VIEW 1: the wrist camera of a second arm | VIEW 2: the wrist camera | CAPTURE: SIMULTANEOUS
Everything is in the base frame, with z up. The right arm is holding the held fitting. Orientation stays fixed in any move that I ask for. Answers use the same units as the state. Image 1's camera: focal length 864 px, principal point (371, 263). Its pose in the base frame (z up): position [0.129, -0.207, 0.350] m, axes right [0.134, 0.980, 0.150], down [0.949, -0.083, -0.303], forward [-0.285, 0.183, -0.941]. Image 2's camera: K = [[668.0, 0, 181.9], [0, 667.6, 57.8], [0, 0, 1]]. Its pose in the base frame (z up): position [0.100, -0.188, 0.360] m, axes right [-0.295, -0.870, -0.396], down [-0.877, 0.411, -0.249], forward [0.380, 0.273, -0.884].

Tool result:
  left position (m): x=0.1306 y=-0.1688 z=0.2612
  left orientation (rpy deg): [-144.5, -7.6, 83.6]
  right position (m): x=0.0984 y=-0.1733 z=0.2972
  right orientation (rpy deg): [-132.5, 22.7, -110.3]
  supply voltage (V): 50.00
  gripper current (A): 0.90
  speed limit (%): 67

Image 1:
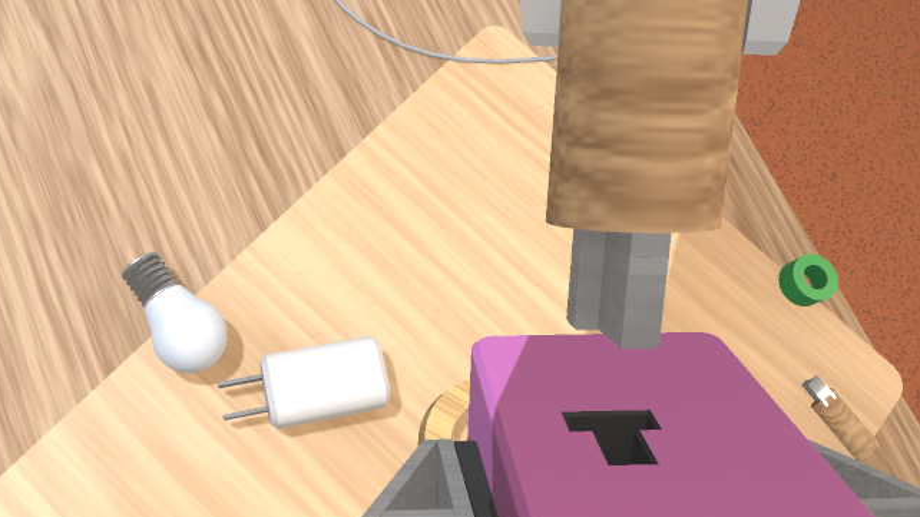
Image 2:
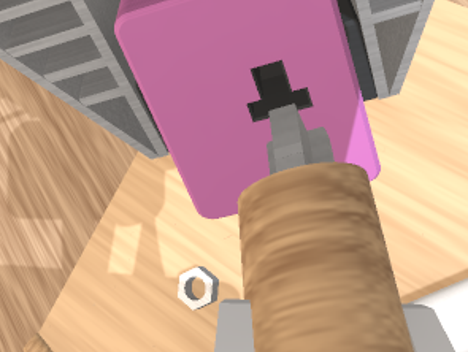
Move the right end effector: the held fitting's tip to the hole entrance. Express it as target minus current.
x=0.0072 y=0.0017 z=-0.0082
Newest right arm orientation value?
[-132.5, 22.7, -110.3]
